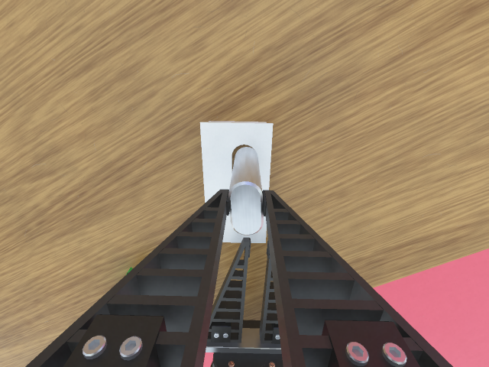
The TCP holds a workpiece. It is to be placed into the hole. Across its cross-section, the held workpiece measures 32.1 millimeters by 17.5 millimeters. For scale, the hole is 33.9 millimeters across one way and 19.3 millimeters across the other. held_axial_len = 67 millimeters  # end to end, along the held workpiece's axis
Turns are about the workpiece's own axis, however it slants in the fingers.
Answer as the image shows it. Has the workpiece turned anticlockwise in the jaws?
yes
